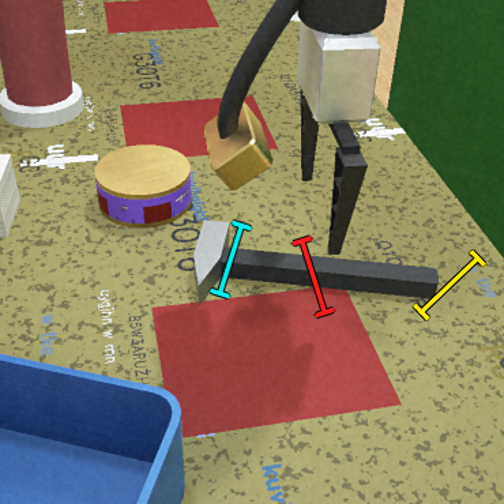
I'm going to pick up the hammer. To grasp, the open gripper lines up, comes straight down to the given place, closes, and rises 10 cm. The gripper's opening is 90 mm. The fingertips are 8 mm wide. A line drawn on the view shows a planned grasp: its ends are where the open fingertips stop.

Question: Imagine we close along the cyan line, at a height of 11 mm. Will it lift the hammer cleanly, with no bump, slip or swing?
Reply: Yes.
